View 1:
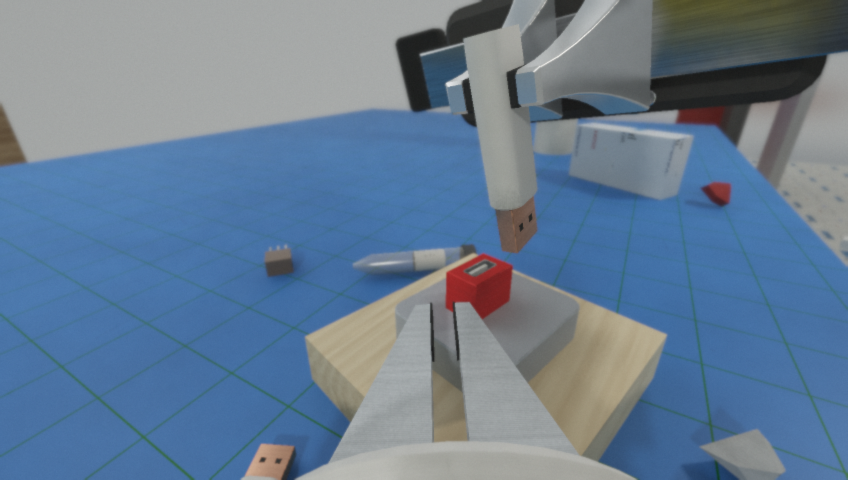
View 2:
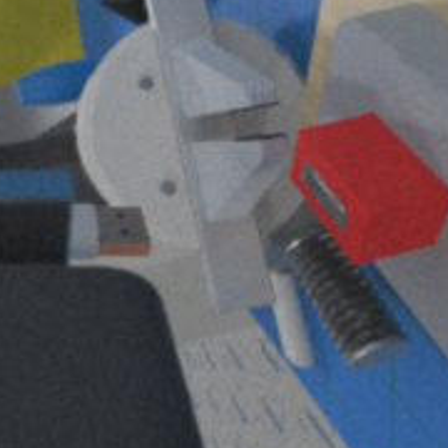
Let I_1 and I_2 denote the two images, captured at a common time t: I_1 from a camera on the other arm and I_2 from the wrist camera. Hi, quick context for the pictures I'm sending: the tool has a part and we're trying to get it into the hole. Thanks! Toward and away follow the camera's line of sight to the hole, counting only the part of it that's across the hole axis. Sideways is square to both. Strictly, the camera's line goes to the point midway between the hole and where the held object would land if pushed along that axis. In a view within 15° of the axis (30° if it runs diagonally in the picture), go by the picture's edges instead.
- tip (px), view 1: (520, 241)
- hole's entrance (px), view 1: (480, 267)
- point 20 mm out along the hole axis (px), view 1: (483, 218)
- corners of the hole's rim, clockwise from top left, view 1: (464, 271), (485, 260), (495, 264), (474, 276)
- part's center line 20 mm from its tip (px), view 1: (510, 167)
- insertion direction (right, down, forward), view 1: [0.01, 0.91, 0.41]
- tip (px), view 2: (145, 231)
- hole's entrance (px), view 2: (324, 195)
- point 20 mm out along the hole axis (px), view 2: (226, 219)
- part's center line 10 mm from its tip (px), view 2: (103, 231)
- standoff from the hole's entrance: 0.0276 m
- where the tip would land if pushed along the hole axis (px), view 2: (253, 204)
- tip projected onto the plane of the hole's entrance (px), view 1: (510, 327)
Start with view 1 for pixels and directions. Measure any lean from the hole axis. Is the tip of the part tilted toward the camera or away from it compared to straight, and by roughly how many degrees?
Away from the camera, 4°
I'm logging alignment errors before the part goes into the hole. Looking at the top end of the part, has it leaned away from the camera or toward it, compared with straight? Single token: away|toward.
toward
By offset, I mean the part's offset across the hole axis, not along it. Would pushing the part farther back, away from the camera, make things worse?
No
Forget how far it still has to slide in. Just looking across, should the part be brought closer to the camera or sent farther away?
farther away
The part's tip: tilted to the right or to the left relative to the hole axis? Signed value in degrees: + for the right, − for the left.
12
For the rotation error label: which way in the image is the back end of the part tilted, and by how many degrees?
Left, 12°
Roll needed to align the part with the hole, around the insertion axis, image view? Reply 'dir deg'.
cw 8
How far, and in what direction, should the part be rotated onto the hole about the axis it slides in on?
8 degrees clockwise
